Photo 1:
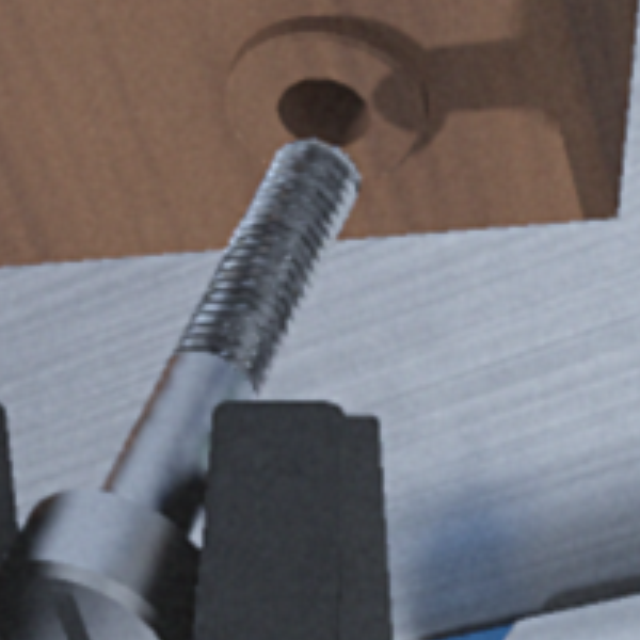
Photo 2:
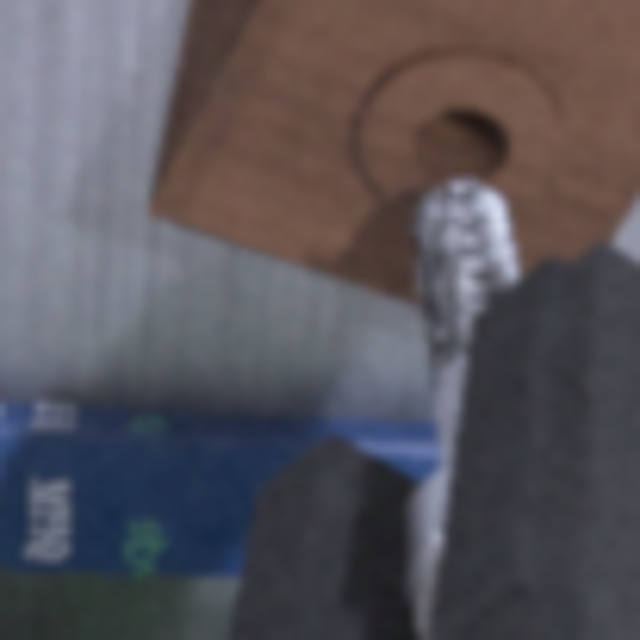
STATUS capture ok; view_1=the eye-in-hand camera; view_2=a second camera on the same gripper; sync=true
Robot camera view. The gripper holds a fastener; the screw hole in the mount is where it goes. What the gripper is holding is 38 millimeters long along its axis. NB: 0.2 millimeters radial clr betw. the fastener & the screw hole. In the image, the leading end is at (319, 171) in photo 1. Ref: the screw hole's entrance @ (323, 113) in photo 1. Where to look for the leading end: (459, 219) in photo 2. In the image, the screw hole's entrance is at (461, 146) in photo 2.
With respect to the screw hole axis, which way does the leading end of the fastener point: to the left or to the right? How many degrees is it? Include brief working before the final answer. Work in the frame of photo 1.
Leading end at (319, 171)
30 mm back along its center line: (137, 526)
If it were straight, that would be at (233, 541)
The difference has a component of 96.7 px to the left
At about 17.95 px/mm, that's 96.7 / 17.95 = 5.4 mm
Its back end leans asin(5.4 / 30) = 10° that way, so its leading end points to the right
So: Right, 10 degrees

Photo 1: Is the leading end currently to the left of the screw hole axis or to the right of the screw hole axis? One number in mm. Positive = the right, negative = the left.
+0.6

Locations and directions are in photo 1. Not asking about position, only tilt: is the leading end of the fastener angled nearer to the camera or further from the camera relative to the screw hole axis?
Nearer

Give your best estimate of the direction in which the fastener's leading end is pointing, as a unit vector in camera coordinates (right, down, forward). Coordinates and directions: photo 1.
[0.29, -0.57, 0.77]

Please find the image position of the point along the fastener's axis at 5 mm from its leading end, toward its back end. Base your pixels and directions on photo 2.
(465, 261)

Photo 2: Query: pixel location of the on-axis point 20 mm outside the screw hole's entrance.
(450, 356)

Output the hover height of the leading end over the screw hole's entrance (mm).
6.2 mm

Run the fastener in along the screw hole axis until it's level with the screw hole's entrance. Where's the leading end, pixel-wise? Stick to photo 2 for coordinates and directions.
(462, 158)

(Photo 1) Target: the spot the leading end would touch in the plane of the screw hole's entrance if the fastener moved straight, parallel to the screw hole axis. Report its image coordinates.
(334, 107)
